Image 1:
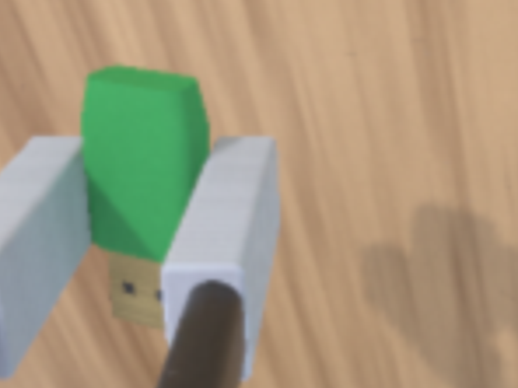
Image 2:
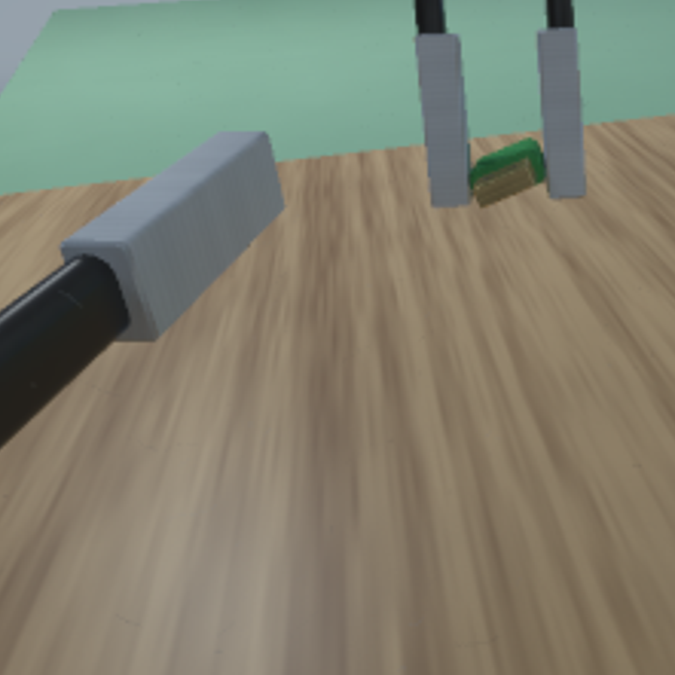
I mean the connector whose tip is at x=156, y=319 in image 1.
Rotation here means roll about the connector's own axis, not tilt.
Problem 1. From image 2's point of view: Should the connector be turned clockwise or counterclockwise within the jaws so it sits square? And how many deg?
clockwise, 20 degrees
